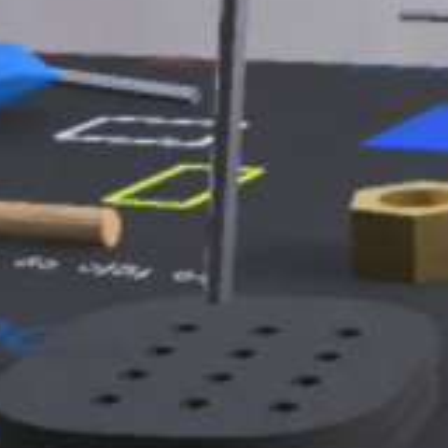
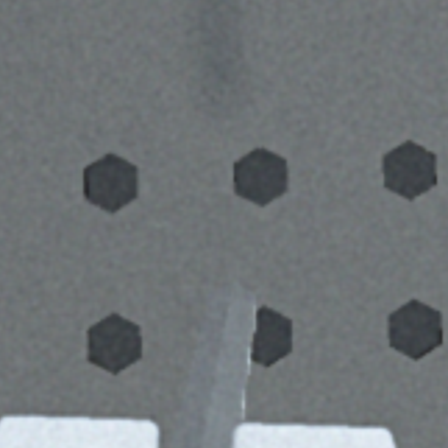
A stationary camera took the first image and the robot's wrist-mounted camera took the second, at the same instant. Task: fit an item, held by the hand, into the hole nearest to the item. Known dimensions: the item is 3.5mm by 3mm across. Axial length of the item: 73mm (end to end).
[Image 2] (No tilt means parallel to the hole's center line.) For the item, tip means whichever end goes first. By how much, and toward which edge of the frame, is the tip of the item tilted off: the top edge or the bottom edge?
6° toward the top edge
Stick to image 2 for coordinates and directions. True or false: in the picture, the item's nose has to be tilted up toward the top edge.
False
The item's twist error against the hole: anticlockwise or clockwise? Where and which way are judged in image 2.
The twist error is clockwise.
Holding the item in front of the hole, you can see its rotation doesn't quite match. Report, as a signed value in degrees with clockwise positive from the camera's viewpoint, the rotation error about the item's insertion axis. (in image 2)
+5 degrees
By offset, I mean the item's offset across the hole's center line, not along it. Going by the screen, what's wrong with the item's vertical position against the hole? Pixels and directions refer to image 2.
It's high
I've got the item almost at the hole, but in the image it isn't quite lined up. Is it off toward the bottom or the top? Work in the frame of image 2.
top
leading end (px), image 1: (217, 301)
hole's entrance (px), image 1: (241, 353)
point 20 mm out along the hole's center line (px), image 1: (233, 190)
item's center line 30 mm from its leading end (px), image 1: (231, 51)
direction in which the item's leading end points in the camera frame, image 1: [-0.06, 0.95, 0.29]
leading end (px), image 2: (232, 307)
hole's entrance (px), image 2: (265, 336)
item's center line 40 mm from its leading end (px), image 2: (211, 422)
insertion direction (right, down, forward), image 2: [-0.09, 0.14, 0.99]
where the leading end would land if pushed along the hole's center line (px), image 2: (235, 304)
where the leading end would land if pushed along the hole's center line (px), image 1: (220, 357)
